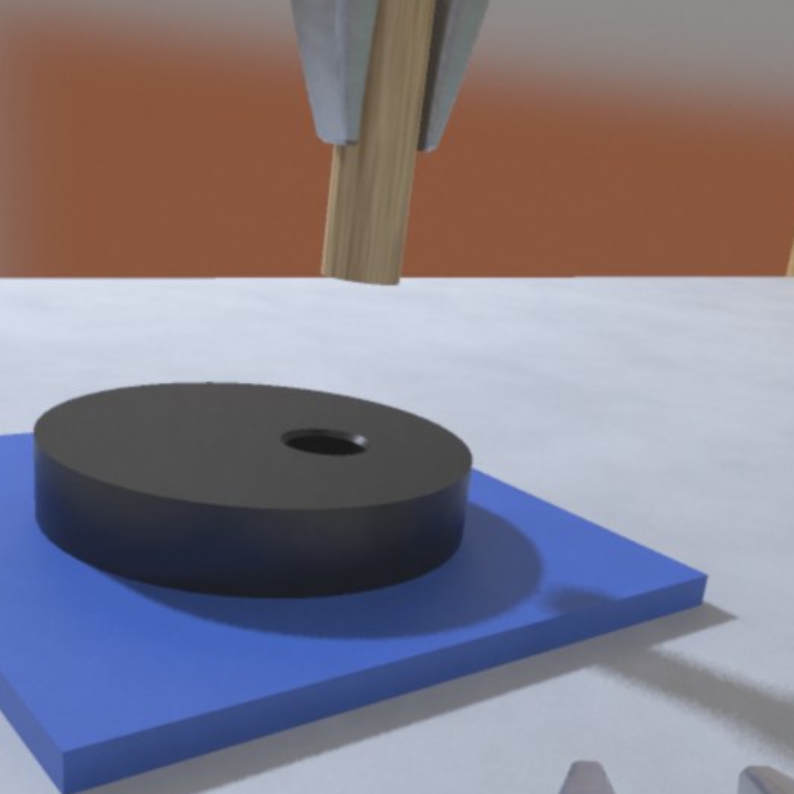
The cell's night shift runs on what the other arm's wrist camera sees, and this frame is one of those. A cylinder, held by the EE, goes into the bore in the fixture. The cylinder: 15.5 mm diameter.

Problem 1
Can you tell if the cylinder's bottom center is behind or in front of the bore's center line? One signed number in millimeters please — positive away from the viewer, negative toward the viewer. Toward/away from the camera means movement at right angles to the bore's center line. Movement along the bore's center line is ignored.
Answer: 3.1
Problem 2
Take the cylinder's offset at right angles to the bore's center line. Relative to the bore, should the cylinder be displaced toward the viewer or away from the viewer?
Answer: Toward the viewer
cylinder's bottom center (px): (360, 278)
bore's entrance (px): (326, 441)
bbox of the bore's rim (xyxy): [286, 430, 365, 453]
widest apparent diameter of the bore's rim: 80 px
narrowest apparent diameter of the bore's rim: 22 px
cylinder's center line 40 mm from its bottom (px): (385, 58)
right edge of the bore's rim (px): (366, 445)
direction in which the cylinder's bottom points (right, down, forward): [-0.14, 0.93, 0.33]
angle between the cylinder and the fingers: 3°
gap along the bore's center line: 32.9 mm
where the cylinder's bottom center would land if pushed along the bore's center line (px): (346, 439)
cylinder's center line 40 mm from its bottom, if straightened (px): (379, 57)
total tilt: 2°
